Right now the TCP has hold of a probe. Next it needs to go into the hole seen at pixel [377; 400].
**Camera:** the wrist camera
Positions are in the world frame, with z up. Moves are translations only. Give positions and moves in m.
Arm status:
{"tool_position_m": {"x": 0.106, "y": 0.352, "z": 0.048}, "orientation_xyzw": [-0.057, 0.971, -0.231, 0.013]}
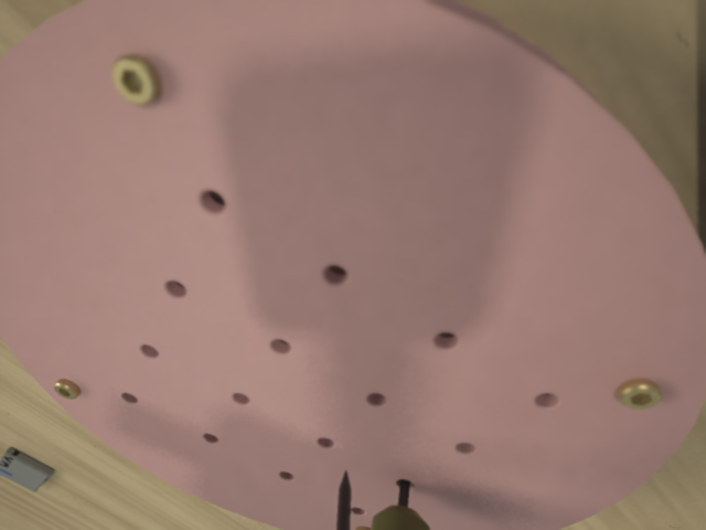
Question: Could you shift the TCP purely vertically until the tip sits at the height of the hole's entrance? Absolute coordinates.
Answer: {"x": 0.106, "y": 0.352, "z": 0.040}

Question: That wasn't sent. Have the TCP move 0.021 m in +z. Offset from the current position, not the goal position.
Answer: {"x": 0.000, "y": 0.000, "z": 0.021}
